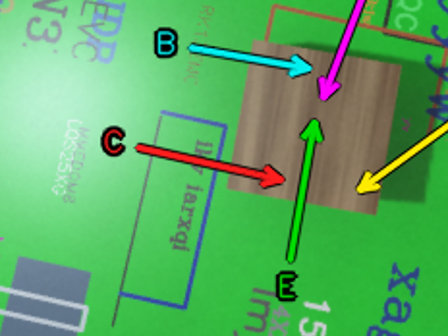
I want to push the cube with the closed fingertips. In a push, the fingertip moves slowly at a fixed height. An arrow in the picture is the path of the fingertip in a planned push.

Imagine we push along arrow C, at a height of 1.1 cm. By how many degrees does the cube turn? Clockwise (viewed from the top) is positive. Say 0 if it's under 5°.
-29
